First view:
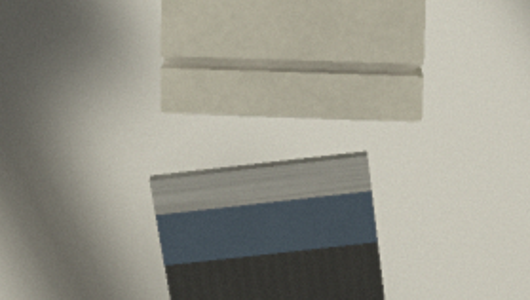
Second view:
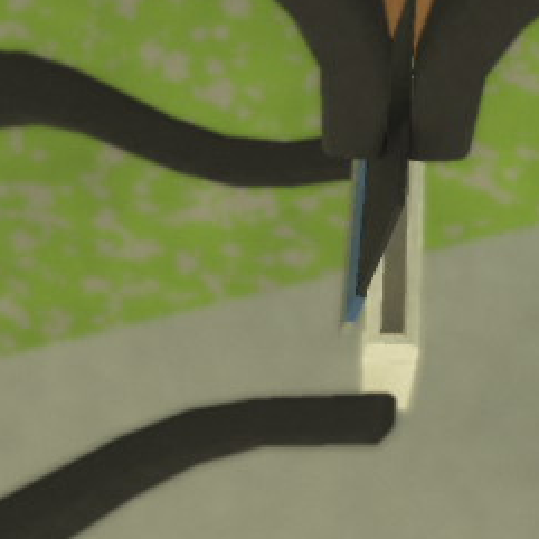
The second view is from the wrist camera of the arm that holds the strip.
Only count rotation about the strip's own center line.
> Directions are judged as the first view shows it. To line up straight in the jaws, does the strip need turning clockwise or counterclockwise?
clockwise

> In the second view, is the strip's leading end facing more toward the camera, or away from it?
away

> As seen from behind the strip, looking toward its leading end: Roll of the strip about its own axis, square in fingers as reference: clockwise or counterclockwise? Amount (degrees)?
clockwise, 2.2°
